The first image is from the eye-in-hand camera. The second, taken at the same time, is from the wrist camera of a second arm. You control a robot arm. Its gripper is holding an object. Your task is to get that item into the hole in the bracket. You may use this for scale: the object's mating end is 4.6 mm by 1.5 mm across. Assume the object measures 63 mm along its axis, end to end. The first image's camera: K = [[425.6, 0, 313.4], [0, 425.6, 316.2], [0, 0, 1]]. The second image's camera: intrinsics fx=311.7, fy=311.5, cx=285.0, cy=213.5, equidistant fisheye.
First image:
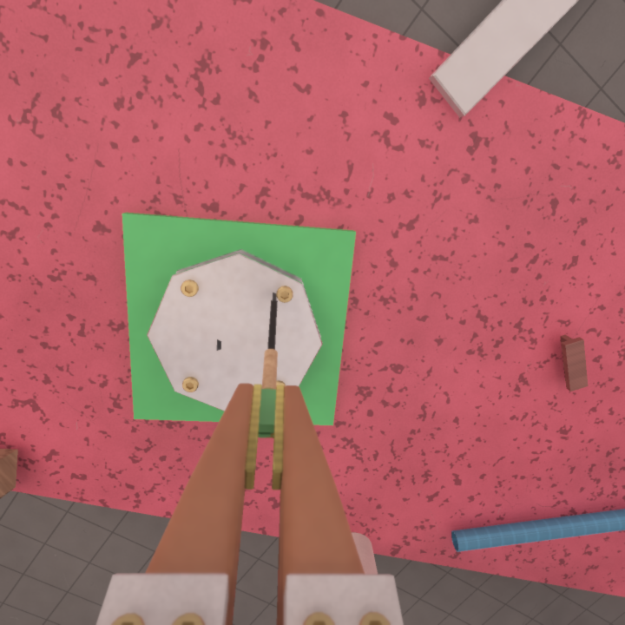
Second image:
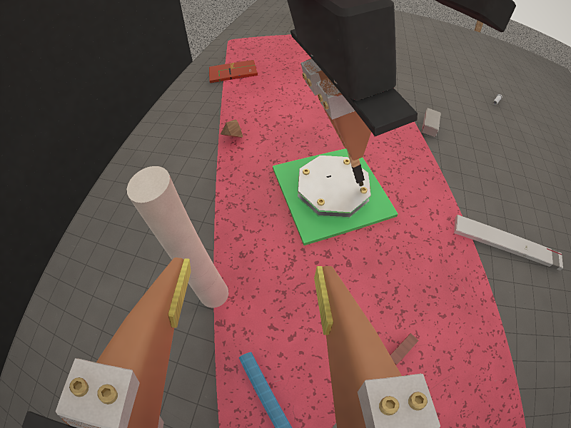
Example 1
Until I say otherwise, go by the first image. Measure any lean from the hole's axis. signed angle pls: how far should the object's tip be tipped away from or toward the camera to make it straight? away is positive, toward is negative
+20°
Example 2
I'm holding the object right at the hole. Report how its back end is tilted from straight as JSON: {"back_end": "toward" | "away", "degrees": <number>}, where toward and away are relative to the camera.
{"back_end": "away", "degrees": 20}
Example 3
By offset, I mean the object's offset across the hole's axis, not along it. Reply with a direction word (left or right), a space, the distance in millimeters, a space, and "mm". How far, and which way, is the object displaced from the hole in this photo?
right 17.3 mm
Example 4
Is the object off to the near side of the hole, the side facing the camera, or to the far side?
near
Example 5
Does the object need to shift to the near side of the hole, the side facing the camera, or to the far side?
far
